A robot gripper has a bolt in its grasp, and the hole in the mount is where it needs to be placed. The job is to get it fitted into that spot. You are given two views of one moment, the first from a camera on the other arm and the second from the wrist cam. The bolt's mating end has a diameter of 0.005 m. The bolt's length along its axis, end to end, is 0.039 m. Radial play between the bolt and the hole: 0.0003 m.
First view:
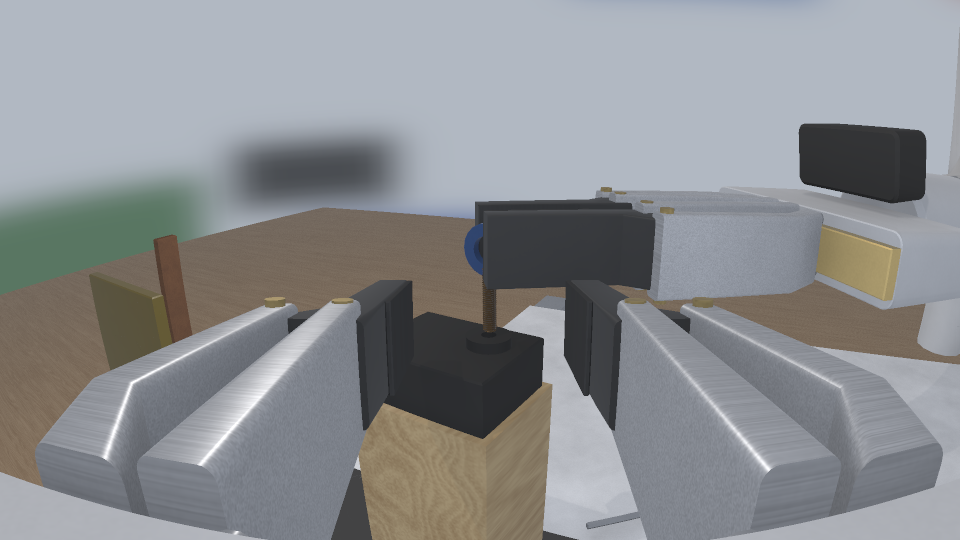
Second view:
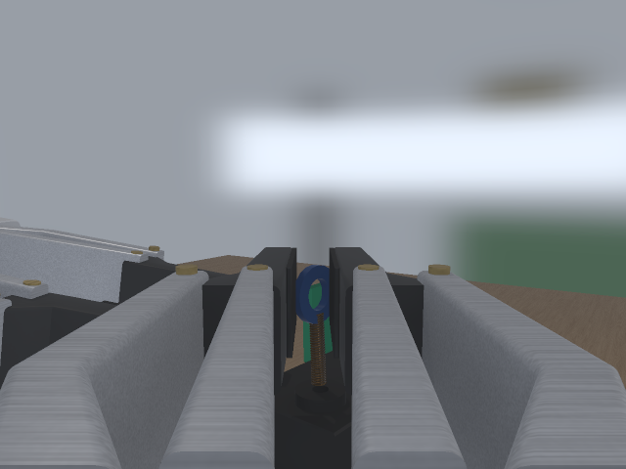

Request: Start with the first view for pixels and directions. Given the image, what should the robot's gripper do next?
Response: It's lined up and straight, so slide it straight in.
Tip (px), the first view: [489, 329]
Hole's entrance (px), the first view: [488, 334]
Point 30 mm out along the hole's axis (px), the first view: [488, 254]
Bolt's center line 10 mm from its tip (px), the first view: [489, 303]
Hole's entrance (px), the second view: [320, 389]
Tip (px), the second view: [319, 383]
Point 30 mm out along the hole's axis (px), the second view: [319, 299]
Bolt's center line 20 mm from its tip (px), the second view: [316, 323]
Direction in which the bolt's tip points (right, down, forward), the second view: [0.04, 1.00, 0.09]
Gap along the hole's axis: 2.1 mm
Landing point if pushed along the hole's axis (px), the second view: [319, 389]
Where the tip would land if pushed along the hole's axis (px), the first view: [489, 335]

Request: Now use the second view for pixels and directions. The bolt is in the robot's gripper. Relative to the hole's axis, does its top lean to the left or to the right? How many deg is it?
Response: 2° left

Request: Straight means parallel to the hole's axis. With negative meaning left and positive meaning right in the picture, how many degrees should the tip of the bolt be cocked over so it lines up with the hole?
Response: -2°
